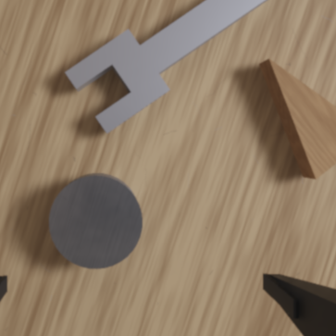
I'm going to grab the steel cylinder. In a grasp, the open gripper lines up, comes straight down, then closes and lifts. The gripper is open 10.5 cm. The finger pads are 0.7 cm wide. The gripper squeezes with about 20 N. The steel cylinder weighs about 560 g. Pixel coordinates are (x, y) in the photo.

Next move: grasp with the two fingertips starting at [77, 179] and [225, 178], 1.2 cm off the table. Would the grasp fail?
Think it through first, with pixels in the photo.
Way in: a finger hits the steel cylinder at [75, 180].
Answer: Yes.
